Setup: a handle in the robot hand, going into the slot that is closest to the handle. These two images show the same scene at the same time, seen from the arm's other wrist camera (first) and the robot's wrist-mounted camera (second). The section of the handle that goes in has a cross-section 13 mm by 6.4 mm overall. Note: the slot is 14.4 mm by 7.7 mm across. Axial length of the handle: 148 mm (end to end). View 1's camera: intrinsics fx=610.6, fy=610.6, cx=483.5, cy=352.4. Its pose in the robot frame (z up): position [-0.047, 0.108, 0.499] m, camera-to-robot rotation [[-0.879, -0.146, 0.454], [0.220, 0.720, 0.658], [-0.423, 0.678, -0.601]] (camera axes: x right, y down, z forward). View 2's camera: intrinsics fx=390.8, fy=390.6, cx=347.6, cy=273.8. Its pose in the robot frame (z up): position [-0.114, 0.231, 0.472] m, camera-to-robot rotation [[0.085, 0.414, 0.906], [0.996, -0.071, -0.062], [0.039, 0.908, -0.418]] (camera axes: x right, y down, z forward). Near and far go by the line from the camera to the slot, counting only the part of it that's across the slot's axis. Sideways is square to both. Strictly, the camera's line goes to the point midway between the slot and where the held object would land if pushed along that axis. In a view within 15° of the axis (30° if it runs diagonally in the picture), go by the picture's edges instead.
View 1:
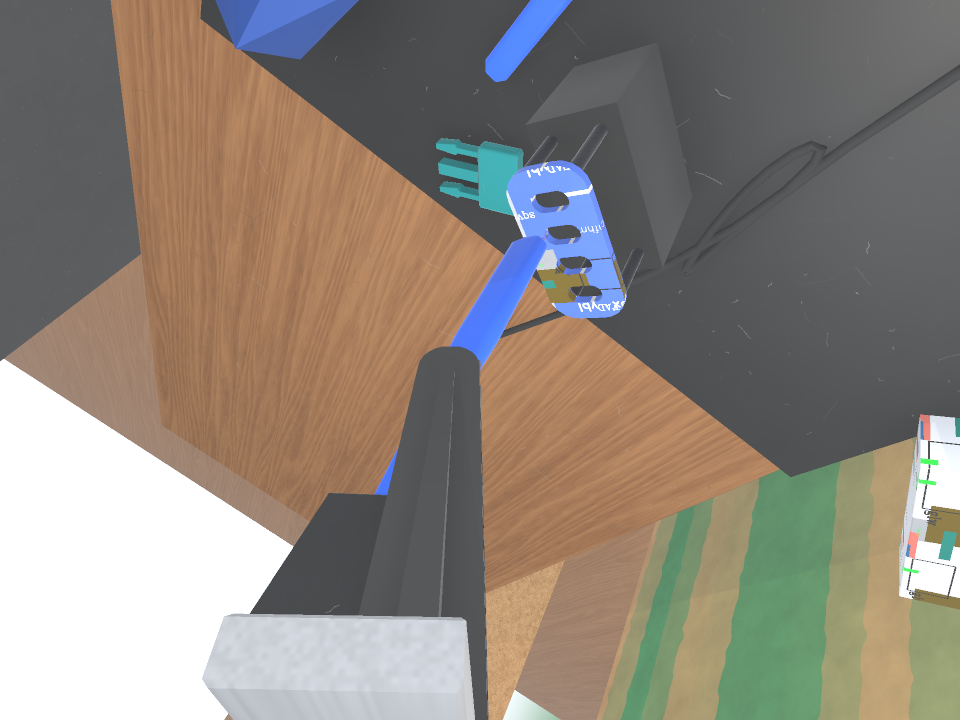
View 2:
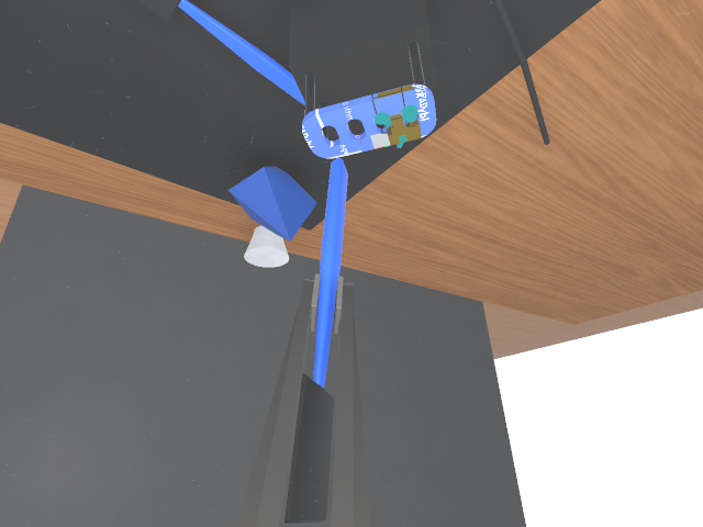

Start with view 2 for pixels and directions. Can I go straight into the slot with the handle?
No. Swing the handle's back end 6 degrees right and 6 degrees farther from the camera, pivoting on its leading end. Shift the handle 4.3 mm left. Then push it straight in.

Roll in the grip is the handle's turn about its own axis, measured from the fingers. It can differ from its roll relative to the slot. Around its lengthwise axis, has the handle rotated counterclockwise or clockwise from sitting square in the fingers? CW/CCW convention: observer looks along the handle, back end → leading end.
Counterclockwise
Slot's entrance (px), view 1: [550, 202]
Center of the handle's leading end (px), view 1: [531, 241]
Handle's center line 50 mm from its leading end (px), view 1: [480, 330]
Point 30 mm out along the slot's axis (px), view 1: [516, 252]
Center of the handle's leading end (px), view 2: [340, 163]
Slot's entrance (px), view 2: [330, 136]
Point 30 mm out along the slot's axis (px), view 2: [332, 184]
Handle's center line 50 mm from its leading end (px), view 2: [332, 247]
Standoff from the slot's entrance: 17.7 mm
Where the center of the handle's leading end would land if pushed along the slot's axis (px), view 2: [339, 136]
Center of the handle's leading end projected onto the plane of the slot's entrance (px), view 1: [550, 212]

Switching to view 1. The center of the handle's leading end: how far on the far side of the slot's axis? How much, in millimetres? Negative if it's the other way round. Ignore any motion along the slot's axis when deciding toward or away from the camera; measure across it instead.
3.7

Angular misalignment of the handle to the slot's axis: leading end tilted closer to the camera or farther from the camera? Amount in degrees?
Farther, 8 degrees
